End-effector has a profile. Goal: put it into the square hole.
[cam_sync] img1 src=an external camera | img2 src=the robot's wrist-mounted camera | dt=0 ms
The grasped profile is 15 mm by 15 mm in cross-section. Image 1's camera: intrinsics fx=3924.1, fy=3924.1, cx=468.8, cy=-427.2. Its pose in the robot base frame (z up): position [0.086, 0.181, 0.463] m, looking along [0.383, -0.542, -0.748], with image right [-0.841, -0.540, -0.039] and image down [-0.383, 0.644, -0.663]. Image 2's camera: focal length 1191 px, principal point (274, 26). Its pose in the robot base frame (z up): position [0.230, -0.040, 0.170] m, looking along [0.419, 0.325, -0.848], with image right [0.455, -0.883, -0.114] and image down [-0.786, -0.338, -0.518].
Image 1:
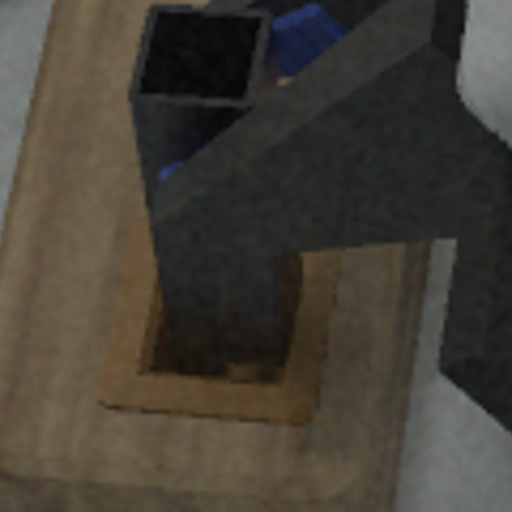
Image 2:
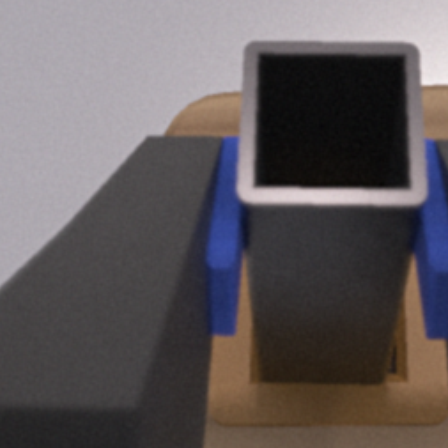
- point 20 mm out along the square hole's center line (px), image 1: (207, 232)
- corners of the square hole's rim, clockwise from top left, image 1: (169, 257), (292, 267), (273, 377), (148, 366)
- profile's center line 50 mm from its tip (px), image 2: (331, 121)
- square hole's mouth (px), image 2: (328, 305)
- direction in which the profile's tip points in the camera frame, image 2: [0.02, 0.54, 0.84]

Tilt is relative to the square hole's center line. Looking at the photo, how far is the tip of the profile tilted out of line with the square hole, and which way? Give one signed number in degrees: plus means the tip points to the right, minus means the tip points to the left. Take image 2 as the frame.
-6°

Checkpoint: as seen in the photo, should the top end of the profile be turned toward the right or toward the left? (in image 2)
left
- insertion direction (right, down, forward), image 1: [0.04, 0.66, 0.75]

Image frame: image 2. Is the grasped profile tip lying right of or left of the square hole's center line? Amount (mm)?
left, 1 mm

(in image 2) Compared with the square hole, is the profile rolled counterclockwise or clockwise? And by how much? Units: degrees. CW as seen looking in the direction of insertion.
0°
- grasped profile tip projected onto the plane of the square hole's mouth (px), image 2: (323, 325)

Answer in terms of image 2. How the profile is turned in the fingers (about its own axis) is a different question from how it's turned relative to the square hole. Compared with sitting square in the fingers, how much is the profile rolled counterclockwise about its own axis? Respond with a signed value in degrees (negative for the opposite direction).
0
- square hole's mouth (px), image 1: (221, 316)
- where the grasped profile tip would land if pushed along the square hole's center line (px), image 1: (239, 322)
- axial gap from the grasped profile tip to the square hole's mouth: 2 mm
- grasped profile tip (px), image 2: (322, 320)
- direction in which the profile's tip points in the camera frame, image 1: [0.05, 0.73, 0.68]
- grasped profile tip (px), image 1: (237, 314)
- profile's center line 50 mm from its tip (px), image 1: (200, 57)
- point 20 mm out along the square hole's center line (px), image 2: (313, 245)

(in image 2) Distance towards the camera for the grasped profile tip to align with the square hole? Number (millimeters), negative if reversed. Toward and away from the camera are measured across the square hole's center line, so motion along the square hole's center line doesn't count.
-2

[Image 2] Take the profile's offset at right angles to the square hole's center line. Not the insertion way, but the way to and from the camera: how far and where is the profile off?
2 mm too close to the camera

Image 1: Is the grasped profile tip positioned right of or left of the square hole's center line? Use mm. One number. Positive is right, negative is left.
+2

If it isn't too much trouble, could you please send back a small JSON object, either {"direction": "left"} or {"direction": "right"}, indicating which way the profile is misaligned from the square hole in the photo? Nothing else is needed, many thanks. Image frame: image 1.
{"direction": "right"}
